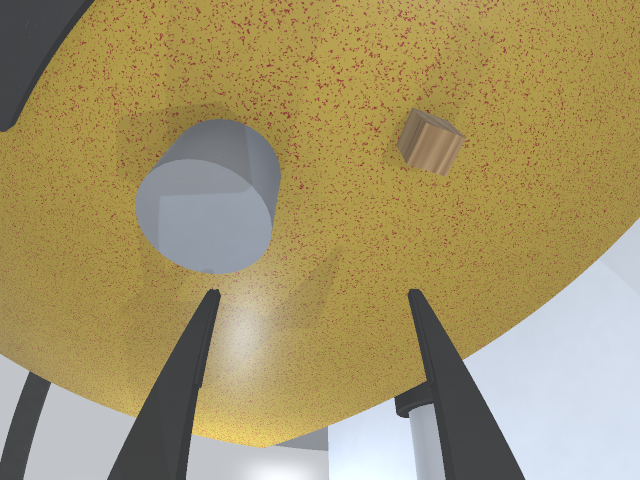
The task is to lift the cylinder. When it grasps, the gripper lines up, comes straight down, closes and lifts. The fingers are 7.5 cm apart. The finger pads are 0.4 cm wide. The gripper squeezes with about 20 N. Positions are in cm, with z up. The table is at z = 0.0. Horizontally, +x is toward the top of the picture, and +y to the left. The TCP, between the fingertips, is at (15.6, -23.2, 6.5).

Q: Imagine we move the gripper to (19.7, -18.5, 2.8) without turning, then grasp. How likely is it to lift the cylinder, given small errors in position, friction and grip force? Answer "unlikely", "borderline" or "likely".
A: unlikely
